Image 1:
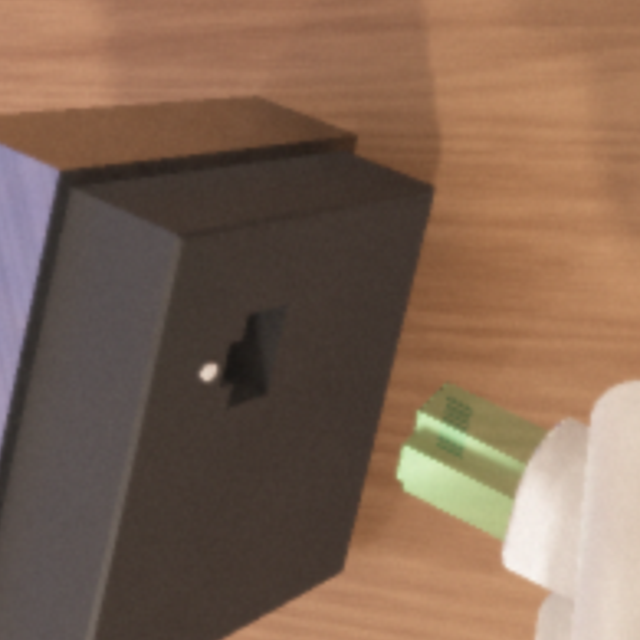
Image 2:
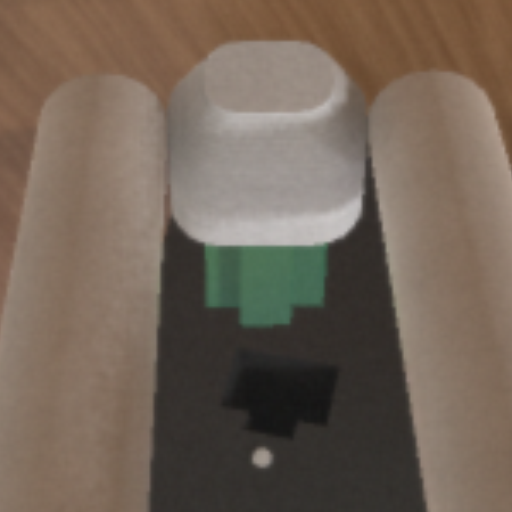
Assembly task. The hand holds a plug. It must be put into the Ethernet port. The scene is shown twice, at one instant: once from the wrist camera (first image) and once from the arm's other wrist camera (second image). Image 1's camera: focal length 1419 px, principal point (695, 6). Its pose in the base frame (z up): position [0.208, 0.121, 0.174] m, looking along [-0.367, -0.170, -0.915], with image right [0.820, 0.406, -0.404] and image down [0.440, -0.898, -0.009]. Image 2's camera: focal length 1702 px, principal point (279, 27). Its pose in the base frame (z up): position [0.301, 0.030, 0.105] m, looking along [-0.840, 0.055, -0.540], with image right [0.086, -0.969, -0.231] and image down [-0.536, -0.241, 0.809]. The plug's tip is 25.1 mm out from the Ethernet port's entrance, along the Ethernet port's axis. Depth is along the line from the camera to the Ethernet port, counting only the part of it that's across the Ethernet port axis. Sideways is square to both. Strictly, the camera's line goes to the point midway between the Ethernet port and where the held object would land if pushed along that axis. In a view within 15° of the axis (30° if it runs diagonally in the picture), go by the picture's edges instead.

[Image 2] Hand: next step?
Tilt the plug's rear end 8 degrees left and 5 degrees toward the camera, pivoting on its leading end. Roll it 15 degrees clockwise, as seen from its rear end. Move the plug 0.9 mm left and 0.7 mm toward the camera. Then guide it straight in.
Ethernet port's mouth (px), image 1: (257, 355)
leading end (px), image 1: (424, 434)
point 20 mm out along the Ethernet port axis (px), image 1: (385, 416)
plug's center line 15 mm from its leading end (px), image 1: (534, 489)
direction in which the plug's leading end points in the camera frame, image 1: [-0.90, -0.35, 0.26]
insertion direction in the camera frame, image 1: [-0.88, -0.27, 0.39]
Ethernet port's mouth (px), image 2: (280, 386)
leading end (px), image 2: (264, 279)
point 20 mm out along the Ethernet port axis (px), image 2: (262, 309)
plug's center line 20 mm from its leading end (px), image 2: (266, 161)
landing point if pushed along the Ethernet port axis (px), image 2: (286, 378)
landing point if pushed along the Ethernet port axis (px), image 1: (262, 357)
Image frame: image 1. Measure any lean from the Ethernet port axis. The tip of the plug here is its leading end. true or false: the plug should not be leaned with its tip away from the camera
false
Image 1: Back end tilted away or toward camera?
away
